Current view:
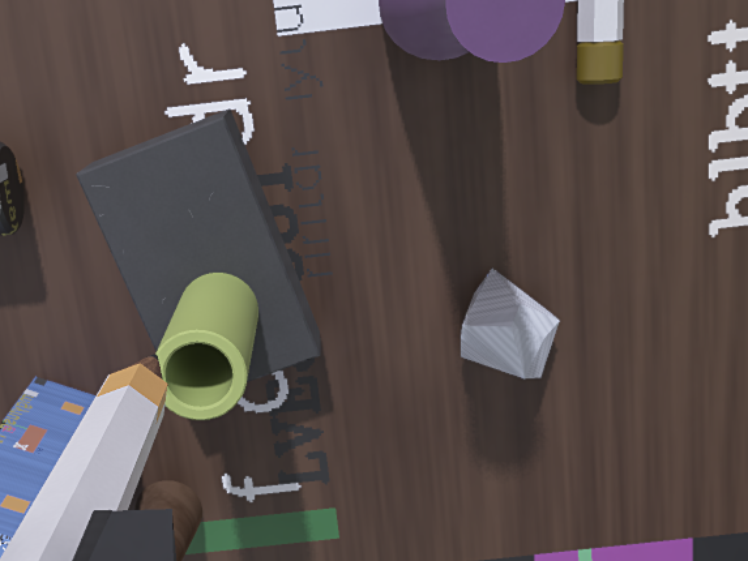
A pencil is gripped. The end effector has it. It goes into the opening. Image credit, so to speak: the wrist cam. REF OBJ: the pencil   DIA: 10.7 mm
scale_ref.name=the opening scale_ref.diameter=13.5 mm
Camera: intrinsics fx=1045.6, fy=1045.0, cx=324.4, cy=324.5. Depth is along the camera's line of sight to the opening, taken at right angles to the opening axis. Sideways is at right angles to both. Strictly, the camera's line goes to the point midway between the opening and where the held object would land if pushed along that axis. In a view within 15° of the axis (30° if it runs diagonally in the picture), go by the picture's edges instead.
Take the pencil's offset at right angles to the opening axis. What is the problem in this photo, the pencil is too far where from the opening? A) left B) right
A

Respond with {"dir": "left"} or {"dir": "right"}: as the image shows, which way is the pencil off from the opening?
{"dir": "left"}

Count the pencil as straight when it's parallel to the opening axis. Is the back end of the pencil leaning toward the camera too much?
Yes

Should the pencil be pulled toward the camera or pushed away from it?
pushed
